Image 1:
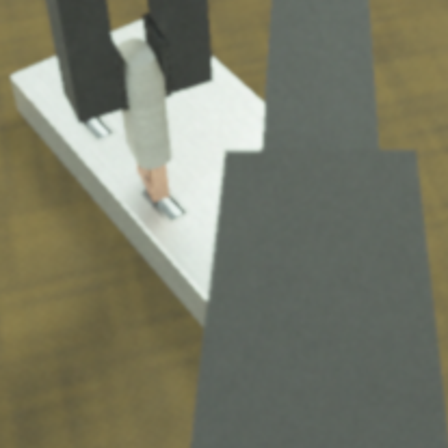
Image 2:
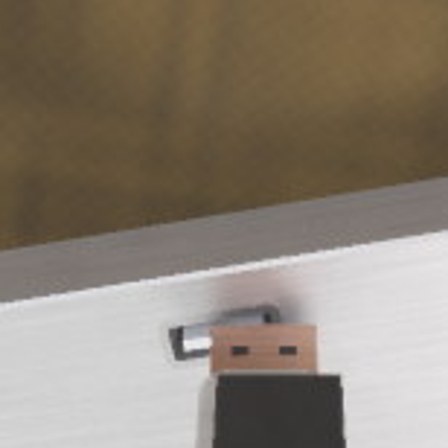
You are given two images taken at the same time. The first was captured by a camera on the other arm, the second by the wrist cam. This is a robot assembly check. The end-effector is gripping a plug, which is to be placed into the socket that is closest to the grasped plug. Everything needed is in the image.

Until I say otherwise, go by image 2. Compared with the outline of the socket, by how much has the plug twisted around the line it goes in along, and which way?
Clockwise, 10.4°.
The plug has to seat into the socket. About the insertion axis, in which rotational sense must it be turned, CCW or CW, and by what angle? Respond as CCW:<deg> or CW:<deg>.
CCW:10.4
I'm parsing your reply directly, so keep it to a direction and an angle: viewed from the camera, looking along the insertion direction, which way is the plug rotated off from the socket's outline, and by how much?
clockwise 10.4°
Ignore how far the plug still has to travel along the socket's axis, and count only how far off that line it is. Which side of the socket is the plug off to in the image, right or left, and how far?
Right, 5 mm
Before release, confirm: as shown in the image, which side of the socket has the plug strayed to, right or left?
Right
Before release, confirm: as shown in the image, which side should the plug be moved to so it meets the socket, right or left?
Left
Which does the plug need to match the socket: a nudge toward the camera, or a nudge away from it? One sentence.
It needs a nudge away from the camera.
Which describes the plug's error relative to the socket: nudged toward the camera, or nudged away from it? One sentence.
It's nudged toward the camera.
